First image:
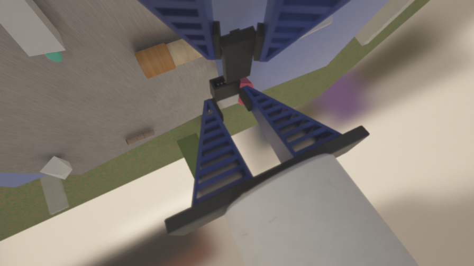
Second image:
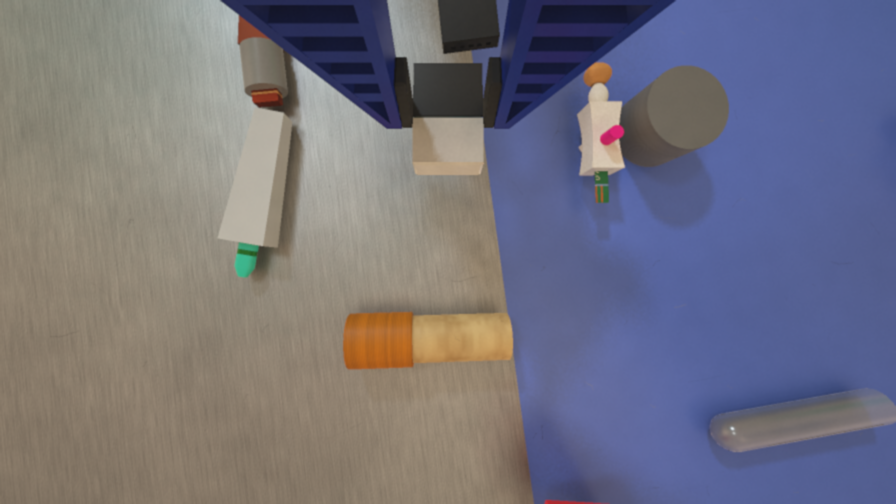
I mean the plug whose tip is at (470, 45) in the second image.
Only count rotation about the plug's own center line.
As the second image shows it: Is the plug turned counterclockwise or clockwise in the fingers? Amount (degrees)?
24 degrees clockwise
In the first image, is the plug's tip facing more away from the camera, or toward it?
Away
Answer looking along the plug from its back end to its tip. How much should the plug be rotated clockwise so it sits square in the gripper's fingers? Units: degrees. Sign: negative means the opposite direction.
+24
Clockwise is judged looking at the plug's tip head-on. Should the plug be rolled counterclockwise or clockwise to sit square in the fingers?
Counterclockwise
